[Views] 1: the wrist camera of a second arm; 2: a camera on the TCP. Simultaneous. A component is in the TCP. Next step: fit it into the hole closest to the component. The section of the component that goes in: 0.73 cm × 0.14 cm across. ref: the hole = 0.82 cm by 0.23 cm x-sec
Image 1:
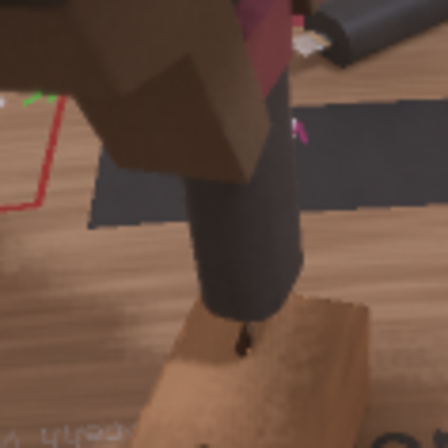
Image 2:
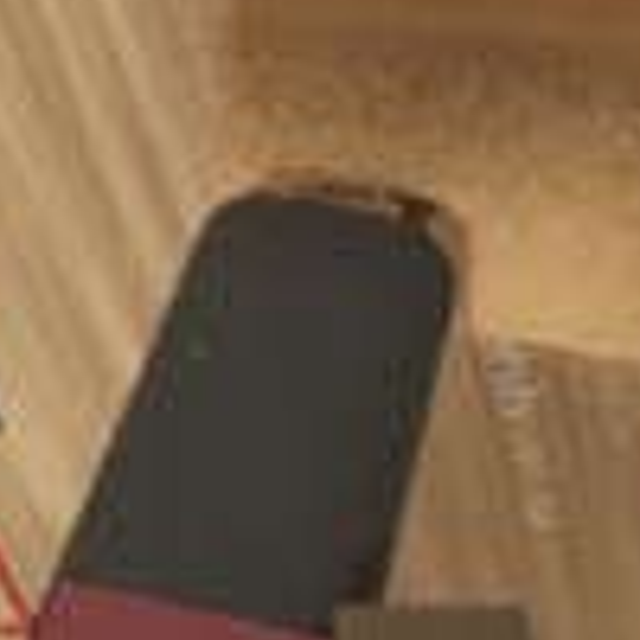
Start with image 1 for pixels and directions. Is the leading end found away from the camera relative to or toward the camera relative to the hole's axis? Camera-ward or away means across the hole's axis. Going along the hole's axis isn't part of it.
Away

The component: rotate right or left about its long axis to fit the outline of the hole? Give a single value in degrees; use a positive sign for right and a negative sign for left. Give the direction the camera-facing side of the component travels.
3

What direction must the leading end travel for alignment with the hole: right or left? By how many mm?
2.0 mm left

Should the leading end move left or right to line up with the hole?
Left
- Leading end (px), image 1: (258,321)
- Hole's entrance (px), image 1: (246,335)
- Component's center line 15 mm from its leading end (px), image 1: (248,246)
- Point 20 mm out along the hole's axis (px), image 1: (232,234)
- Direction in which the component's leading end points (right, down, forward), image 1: [-0.01, 0.61, 0.79]
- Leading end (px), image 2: (350,202)
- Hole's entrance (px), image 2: (377,209)
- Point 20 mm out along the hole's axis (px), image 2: (314,398)
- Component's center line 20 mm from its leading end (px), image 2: (286,394)
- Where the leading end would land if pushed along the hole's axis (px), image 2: (355,188)
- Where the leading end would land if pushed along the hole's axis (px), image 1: (259,329)
